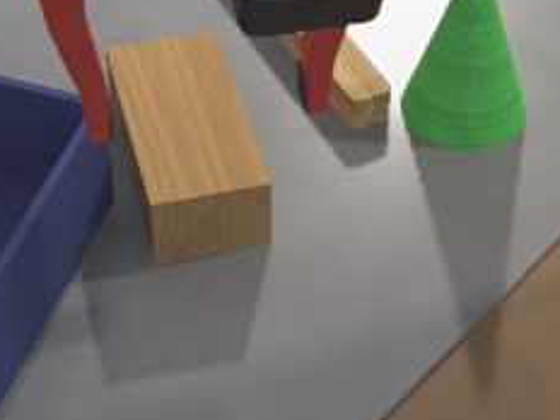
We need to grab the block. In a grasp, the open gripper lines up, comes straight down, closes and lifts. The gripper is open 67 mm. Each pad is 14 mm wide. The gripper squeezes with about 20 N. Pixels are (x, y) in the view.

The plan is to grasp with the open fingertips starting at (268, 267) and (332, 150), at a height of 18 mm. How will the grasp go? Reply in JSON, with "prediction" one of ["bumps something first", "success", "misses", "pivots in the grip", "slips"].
{"prediction": "misses"}
